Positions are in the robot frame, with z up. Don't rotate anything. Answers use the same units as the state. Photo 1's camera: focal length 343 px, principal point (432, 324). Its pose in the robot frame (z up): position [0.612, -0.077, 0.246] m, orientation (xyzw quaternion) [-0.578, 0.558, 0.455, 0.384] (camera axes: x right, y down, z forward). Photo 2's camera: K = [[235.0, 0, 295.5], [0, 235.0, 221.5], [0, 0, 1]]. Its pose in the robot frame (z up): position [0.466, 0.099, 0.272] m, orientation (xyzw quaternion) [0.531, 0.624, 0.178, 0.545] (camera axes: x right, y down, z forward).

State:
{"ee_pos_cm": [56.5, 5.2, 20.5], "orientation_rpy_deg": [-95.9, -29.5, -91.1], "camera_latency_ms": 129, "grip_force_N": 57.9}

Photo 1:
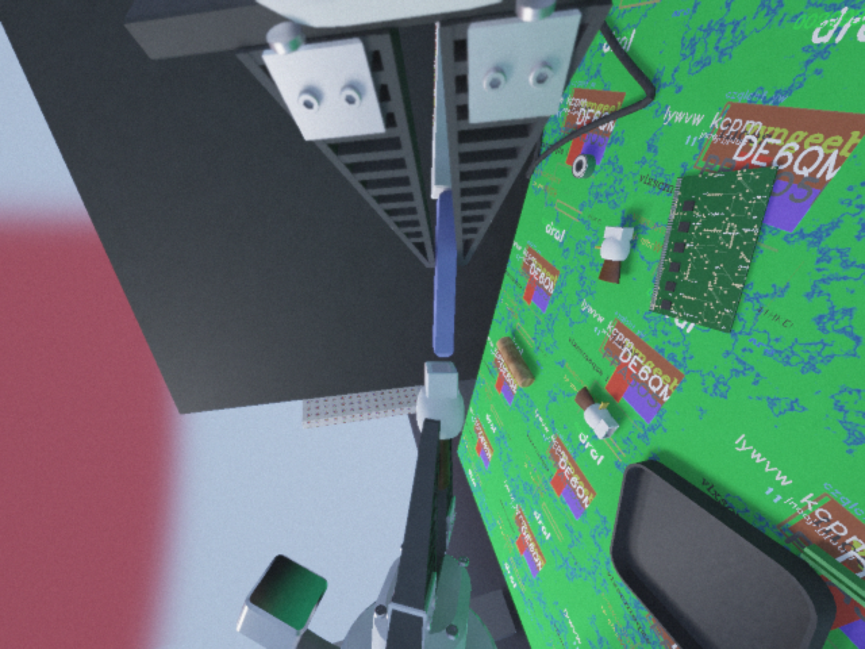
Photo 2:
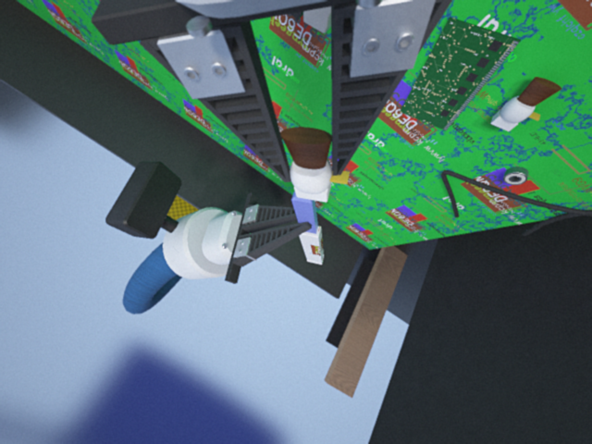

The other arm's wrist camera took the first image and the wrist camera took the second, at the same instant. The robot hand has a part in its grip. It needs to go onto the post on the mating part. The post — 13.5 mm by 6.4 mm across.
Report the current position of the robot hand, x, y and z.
[56.5, 5.2, 20.5]
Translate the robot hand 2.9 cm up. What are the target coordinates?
[56.5, 5.2, 23.4]
